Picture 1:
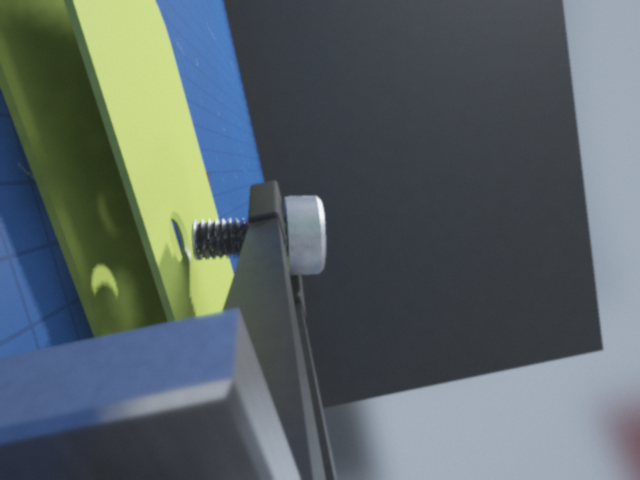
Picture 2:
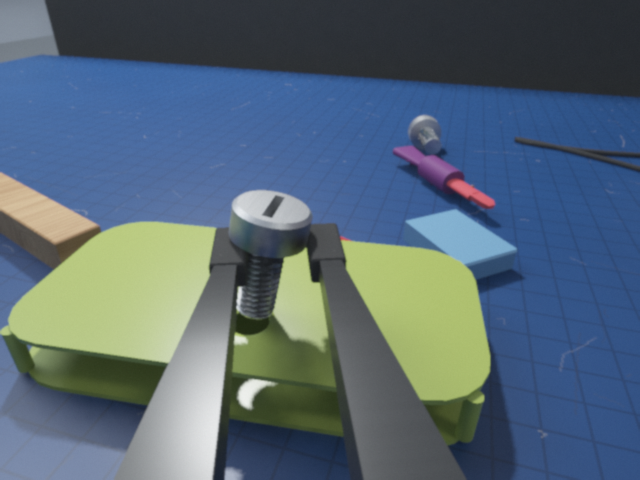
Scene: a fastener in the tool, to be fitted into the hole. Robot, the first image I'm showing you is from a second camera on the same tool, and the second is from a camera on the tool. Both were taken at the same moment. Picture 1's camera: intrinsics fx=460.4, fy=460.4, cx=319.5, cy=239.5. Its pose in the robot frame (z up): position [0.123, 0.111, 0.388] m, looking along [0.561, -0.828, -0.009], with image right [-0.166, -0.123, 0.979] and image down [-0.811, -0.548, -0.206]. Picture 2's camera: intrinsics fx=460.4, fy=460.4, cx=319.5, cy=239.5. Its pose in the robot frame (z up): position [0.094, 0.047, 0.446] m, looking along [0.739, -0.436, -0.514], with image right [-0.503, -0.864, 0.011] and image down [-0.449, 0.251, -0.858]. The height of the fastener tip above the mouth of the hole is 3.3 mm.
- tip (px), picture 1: (194, 240)
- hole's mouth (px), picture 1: (180, 239)
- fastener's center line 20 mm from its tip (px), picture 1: (265, 237)
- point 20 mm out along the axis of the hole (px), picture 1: (250, 225)
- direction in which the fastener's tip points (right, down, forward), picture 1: [-0.99, 0.05, -0.12]
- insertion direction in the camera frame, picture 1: [-0.98, 0.21, 0.01]
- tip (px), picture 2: (255, 308)
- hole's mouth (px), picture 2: (249, 319)
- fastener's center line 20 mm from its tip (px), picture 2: (265, 254)
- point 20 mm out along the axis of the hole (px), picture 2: (245, 267)
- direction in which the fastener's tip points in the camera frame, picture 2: [-0.21, 0.86, 0.46]
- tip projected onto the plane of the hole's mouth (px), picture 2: (256, 316)
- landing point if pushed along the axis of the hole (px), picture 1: (183, 243)

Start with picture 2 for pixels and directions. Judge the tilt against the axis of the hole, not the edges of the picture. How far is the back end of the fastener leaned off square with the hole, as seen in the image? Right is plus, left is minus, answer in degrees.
12°
